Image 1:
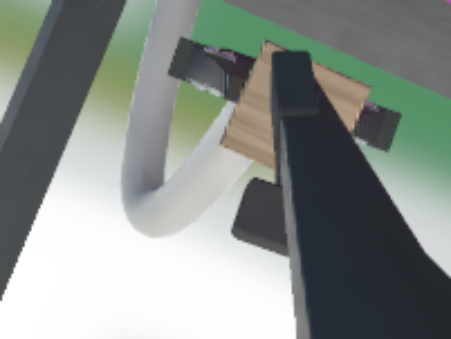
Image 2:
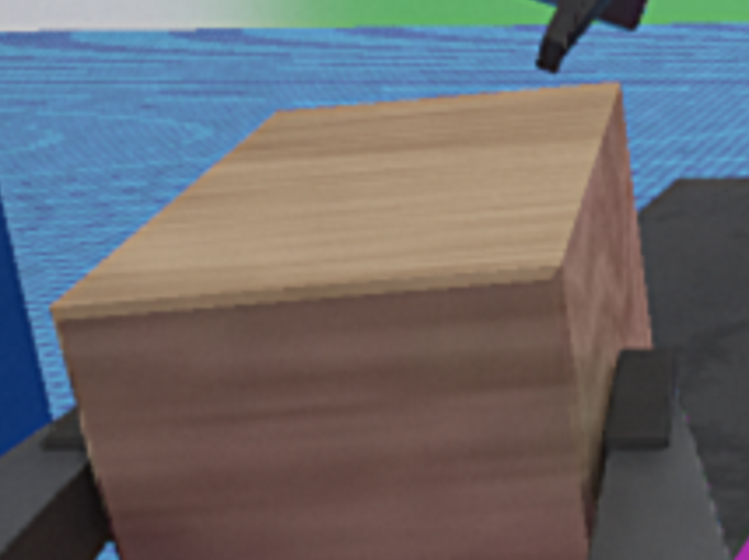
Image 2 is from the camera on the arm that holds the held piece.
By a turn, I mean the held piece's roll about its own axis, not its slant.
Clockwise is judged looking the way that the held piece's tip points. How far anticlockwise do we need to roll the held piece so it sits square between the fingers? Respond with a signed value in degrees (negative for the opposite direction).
-5
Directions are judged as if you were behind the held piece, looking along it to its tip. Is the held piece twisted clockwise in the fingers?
no
